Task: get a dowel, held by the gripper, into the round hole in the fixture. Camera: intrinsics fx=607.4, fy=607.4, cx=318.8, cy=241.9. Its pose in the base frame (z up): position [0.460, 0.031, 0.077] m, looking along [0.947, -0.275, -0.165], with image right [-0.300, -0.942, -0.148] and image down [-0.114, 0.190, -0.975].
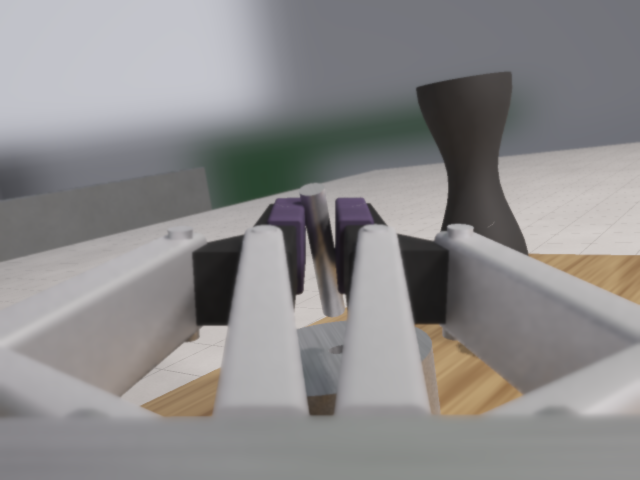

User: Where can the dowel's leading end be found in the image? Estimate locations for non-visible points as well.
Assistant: (333, 309)
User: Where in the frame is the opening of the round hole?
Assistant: (340, 349)
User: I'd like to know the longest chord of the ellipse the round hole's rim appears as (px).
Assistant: 24
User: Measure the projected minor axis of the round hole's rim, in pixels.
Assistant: 8
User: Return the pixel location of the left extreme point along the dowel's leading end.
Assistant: (322, 311)
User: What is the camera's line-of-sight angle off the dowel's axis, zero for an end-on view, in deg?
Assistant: 52
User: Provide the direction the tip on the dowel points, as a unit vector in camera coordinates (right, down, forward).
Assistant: [0.16, 0.84, 0.53]
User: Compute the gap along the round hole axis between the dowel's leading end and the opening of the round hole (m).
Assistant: 0.011
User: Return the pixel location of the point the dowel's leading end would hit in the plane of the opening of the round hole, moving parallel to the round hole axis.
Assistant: (339, 350)
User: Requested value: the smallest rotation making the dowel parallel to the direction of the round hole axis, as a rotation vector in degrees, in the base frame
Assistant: [8, 21, 0]
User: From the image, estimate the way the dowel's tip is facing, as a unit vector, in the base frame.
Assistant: [0.36, -0.13, -0.92]
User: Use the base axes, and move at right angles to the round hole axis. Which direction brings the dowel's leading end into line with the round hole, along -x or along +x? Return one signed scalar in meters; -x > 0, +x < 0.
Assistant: -0.001
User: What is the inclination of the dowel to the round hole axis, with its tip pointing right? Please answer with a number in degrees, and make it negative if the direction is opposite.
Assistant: +1
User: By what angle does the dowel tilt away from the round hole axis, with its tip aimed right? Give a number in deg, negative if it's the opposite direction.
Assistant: +1
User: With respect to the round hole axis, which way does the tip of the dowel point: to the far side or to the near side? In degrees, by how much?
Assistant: 22 degrees to the far side
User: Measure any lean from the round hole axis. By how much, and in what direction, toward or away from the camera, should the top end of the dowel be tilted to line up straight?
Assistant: 22° away from the camera
